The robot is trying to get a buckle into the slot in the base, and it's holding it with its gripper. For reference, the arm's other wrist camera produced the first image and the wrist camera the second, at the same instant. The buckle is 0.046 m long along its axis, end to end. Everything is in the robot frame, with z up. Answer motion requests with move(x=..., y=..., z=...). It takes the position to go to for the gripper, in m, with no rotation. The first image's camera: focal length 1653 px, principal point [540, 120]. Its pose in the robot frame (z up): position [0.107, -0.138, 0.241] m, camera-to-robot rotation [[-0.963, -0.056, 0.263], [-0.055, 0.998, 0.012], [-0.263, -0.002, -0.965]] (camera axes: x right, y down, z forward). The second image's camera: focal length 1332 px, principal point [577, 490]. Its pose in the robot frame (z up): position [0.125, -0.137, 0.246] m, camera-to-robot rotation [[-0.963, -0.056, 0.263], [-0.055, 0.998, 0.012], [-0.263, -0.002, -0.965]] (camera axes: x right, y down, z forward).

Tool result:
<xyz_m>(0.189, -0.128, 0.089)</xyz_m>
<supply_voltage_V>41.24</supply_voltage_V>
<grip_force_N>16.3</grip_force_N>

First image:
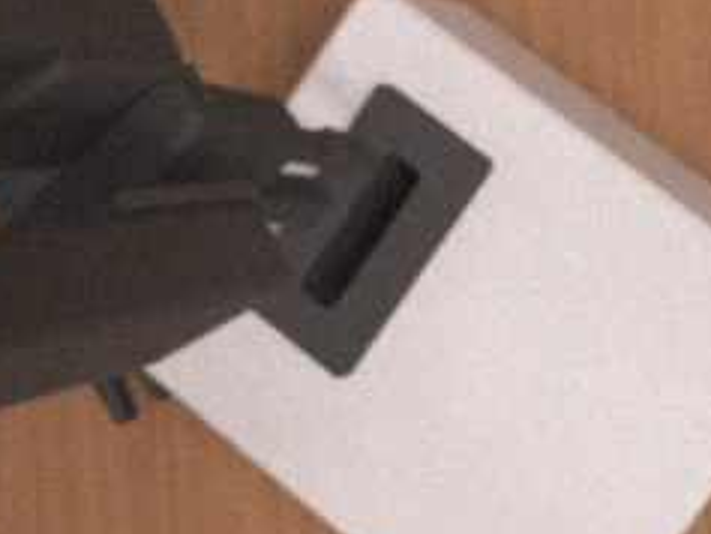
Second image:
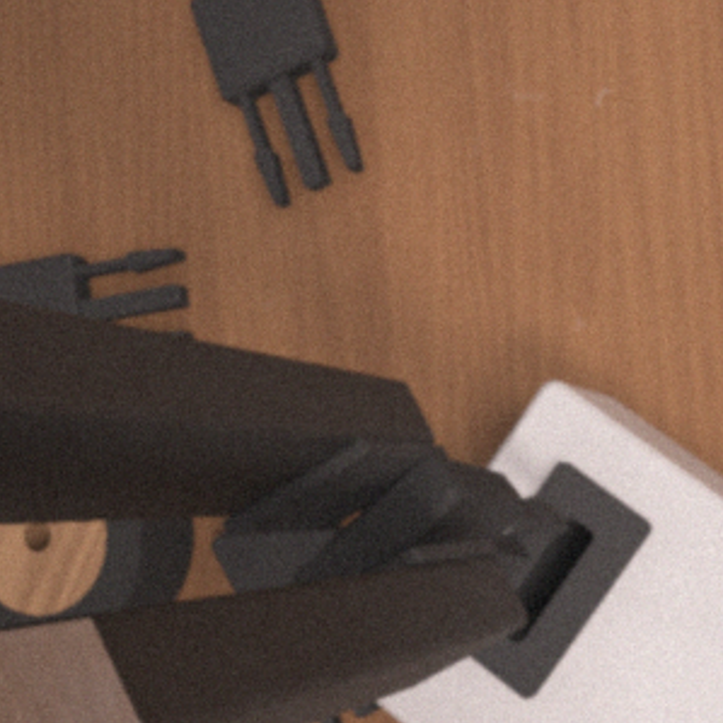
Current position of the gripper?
(0.189, -0.128, 0.089)
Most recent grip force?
16.3 N
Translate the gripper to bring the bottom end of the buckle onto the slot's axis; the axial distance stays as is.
move(x=0.189, y=-0.123, z=0.089)
